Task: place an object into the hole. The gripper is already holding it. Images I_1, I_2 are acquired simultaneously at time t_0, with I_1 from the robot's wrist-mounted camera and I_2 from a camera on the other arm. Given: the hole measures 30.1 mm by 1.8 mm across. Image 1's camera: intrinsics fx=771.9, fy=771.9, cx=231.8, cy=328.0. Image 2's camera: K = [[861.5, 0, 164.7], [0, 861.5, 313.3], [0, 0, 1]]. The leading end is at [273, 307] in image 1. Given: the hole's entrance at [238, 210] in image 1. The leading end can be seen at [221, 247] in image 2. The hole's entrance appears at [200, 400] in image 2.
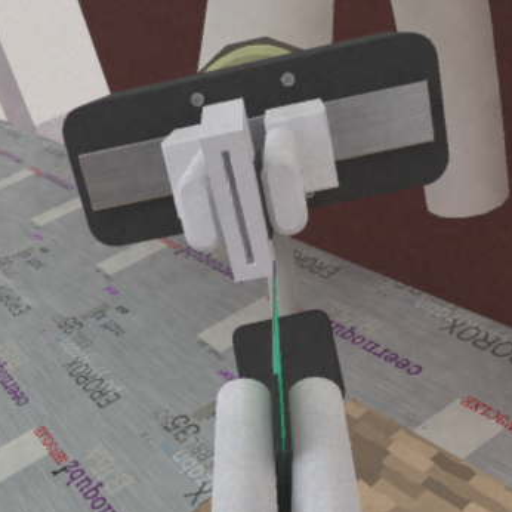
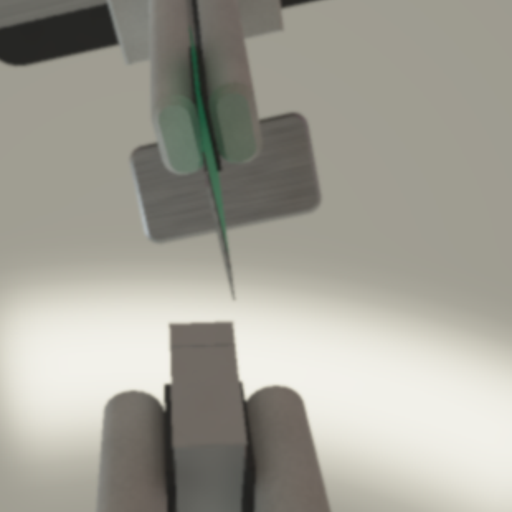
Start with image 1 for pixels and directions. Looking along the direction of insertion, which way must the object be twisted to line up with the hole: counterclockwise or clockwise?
counterclockwise

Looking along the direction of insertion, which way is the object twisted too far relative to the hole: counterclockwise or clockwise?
clockwise

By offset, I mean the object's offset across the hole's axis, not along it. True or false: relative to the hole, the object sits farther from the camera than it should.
True

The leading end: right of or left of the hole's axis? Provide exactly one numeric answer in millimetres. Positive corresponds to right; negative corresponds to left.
7.3

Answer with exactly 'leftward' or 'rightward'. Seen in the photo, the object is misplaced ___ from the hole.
rightward

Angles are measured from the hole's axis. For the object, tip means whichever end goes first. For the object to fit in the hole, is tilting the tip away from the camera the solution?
Yes
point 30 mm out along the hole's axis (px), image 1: [238, 271]
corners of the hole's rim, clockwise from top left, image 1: [221, 152], [228, 150], [255, 263], [248, 265]
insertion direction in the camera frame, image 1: [0.01, -0.55, 0.84]
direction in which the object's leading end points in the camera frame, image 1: [0.02, -0.58, 0.81]
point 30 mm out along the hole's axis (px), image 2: [193, 283]
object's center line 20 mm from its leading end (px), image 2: [213, 179]
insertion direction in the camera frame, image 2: [0.02, 0.70, -0.71]
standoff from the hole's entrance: 25.4 mm
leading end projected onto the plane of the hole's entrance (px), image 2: [232, 348]
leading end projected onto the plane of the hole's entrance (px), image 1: [269, 253]
